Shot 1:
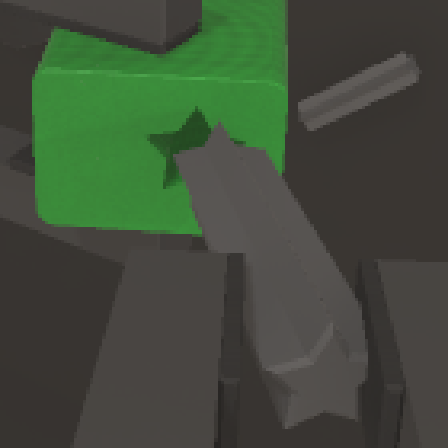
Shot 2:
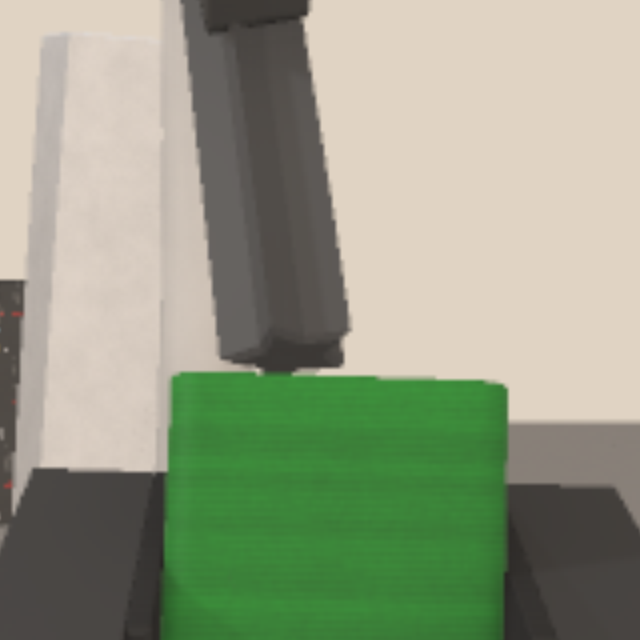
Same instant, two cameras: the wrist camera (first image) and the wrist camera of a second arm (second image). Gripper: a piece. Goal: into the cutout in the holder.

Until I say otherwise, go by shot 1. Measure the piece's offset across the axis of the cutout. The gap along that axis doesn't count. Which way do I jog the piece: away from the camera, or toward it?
away
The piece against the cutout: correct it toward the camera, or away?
away
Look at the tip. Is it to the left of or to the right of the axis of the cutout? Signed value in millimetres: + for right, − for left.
3.5
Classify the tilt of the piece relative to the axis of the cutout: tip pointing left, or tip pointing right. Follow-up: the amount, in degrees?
left, 13.2 deg
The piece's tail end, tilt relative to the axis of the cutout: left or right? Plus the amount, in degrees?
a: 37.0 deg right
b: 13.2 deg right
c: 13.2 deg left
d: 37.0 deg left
b
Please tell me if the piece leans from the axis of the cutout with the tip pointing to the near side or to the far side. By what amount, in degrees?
far side, 8.4 deg
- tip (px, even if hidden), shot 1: (217, 164)
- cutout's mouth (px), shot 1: (195, 153)
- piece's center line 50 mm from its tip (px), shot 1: (307, 340)
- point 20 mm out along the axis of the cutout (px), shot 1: (186, 225)
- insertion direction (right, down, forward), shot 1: [0.08, -0.52, 0.85]
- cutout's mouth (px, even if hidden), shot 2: (314, 418)
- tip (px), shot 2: (291, 358)
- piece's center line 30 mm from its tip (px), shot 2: (259, 110)
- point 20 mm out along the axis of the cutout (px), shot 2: (318, 220)
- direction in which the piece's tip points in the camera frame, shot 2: [0.07, 0.92, -0.38]
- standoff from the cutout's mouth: 6.6 mm
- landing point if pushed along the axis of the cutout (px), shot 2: (289, 423)
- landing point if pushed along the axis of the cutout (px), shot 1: (219, 142)
